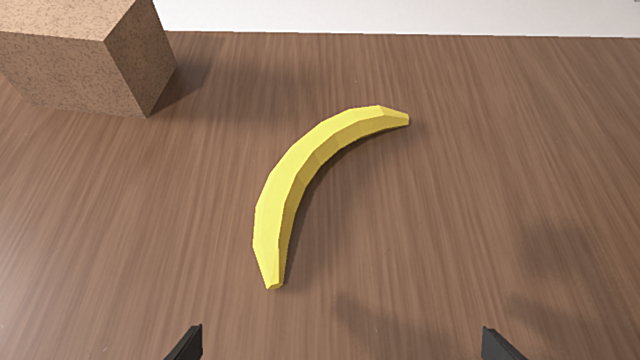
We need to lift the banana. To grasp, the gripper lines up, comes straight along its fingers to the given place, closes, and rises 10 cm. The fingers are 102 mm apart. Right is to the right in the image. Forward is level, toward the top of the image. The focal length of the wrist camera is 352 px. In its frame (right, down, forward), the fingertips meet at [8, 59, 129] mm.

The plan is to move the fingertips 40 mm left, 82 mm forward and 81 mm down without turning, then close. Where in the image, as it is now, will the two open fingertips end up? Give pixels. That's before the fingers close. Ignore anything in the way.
[197, 230] and [346, 232]

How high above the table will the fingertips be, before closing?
10 mm

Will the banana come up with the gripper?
Yes.

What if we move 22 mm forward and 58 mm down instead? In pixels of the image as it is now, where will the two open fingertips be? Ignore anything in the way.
[239, 315] and [429, 317]
